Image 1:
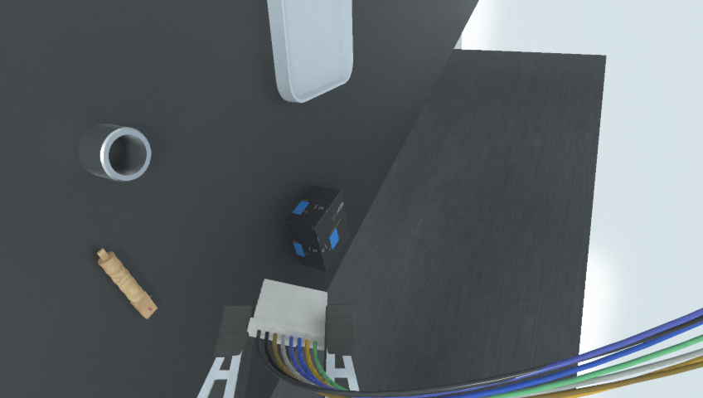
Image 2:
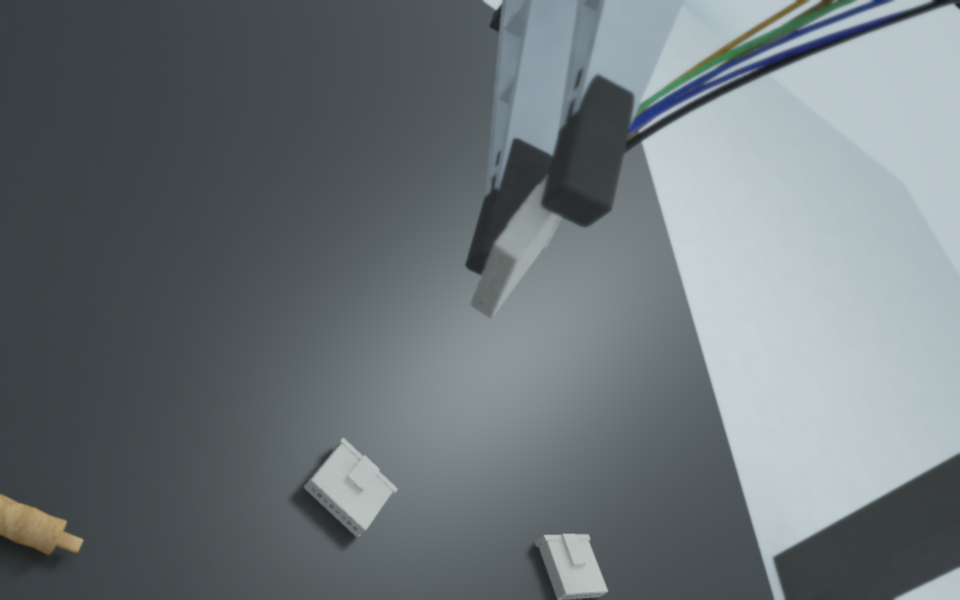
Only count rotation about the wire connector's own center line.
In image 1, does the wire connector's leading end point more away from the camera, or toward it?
away
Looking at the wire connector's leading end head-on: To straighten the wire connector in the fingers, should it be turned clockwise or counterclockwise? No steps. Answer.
clockwise
